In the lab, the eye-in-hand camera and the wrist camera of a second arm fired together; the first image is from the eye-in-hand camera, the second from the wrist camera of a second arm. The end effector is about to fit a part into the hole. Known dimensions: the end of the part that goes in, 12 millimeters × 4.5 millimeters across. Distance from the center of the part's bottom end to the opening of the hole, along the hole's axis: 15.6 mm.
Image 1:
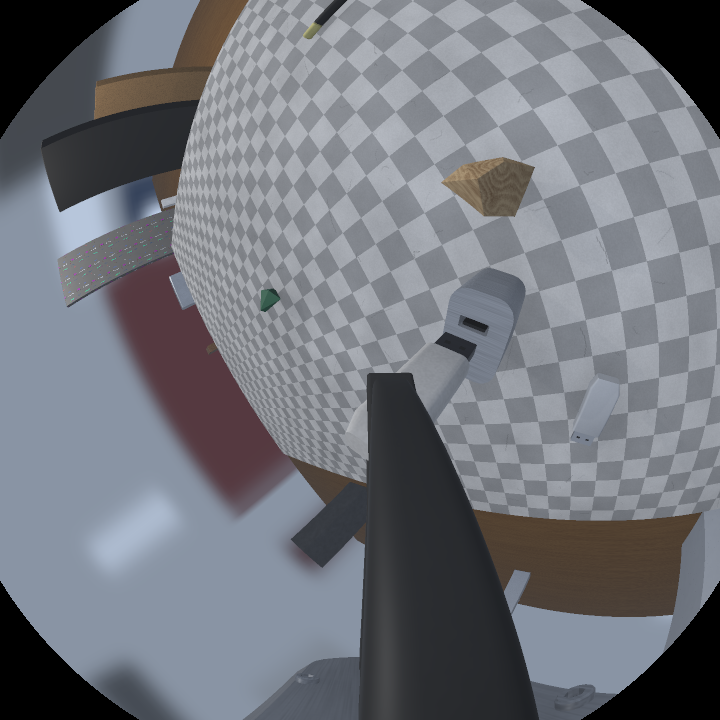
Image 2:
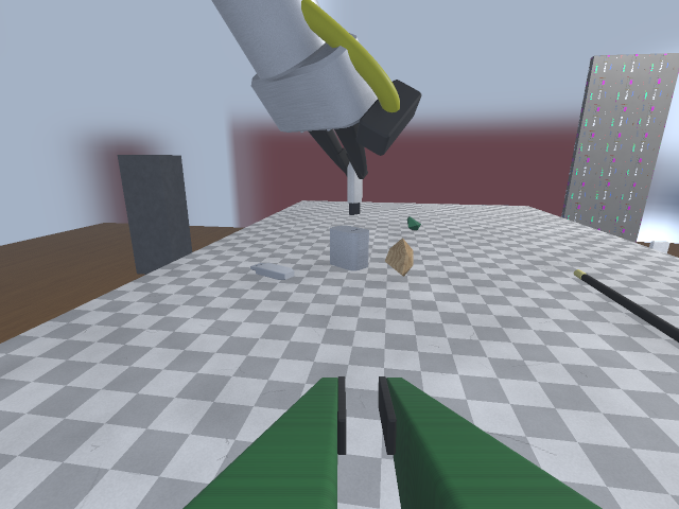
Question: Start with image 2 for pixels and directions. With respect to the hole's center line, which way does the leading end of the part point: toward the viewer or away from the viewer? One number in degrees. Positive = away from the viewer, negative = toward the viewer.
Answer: +0.1

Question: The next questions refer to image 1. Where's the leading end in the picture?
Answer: (459, 343)

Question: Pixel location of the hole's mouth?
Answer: (473, 325)

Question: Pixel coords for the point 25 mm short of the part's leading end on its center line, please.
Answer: (426, 383)

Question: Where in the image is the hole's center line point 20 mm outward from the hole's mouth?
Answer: (454, 348)

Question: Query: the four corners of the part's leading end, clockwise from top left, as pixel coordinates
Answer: (445, 331), (477, 344), (473, 355), (443, 342)

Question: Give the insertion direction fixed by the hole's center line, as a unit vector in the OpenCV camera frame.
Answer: [0.63, -0.48, 0.61]

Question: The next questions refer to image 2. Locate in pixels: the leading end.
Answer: (354, 214)

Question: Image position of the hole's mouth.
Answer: (354, 229)

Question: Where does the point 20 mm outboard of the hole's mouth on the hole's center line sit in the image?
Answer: (354, 210)

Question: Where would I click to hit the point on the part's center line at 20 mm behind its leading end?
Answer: (354, 194)

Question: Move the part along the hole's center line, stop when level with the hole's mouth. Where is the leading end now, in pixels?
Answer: (354, 229)

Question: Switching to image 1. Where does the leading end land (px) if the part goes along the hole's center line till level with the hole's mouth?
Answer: (473, 325)

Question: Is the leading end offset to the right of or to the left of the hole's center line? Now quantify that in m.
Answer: 0.0001 m right

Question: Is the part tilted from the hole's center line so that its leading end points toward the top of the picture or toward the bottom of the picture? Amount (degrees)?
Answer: 0.0°

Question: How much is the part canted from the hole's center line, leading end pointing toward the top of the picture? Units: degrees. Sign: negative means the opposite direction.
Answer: 0.0
